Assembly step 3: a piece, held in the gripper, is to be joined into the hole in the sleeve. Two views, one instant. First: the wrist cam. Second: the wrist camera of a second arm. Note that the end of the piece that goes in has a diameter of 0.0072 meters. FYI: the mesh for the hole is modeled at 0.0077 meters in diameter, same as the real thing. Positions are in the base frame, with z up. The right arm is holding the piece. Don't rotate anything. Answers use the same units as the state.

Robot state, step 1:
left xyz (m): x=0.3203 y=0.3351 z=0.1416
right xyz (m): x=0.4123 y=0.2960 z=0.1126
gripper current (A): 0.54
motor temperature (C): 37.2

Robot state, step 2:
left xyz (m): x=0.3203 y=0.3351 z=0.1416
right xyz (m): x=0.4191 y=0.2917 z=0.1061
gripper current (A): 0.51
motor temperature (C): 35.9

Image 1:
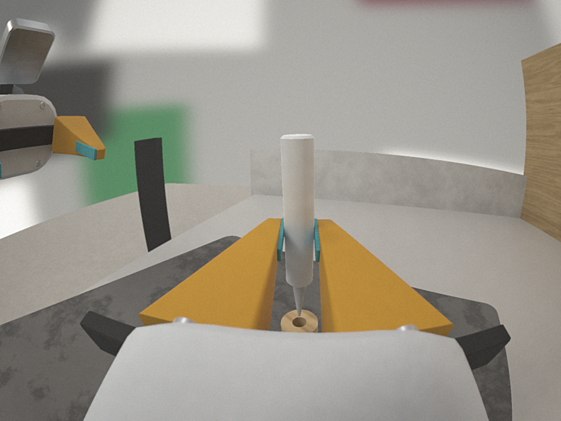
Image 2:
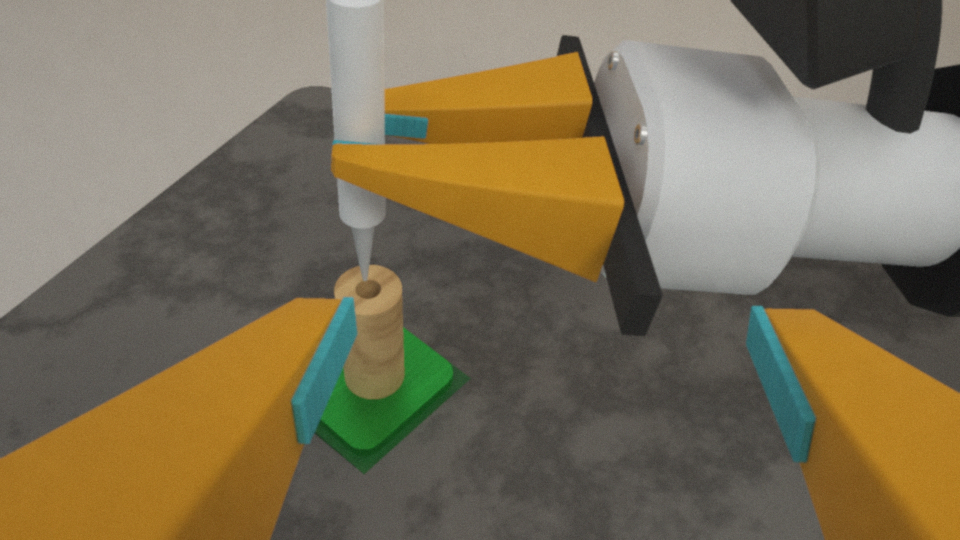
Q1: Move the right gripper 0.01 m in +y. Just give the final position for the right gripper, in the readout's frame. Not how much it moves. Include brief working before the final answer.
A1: Now at x=0.4191 y=0.2917 z=0.1061
Move by x=0.0000 y=0.0100 z=0.0000
x: 0.4191 + 0.0000 = 0.4191
y: 0.2917 + 0.0100 = 0.3017
z: 0.1061 + 0.0000 = 0.1061
Answer: x=0.4191 y=0.3017 z=0.1061
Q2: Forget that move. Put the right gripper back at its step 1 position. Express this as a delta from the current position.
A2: x=-0.0068 y=0.0043 z=0.0065
